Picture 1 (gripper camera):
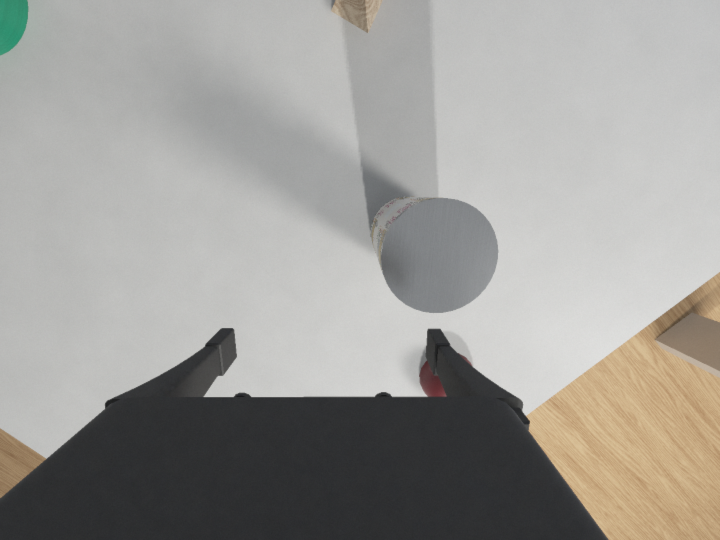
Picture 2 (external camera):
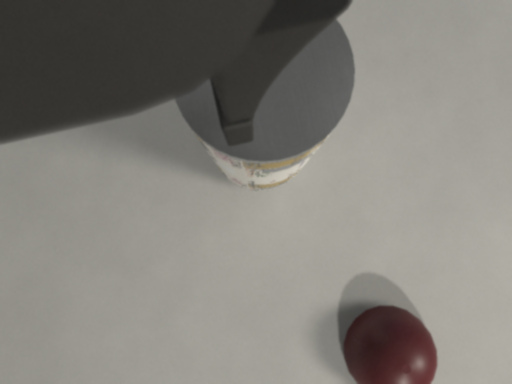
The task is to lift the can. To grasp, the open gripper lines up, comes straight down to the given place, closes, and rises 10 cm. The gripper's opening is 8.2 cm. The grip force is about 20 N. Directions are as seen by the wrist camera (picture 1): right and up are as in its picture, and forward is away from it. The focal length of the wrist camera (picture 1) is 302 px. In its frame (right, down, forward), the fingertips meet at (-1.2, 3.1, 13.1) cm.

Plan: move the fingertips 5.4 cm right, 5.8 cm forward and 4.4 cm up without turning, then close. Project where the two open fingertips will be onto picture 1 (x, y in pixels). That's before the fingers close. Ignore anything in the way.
(361, 249) and (492, 250)

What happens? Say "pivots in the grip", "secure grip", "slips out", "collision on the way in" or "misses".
secure grip

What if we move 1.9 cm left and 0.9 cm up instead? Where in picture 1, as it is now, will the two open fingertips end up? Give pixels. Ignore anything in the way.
(191, 322) and (381, 323)

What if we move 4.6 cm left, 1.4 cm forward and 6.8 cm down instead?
(152, 477) and (324, 475)

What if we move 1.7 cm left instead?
(196, 342) and (386, 342)

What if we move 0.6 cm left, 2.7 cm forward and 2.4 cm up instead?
(245, 283) and (403, 284)

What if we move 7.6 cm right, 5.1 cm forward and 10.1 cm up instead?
(398, 153) and (534, 155)

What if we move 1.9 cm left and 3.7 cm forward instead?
(228, 326) and (376, 326)

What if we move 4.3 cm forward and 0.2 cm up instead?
(267, 321) and (409, 321)

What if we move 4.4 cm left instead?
(133, 342) and (324, 342)
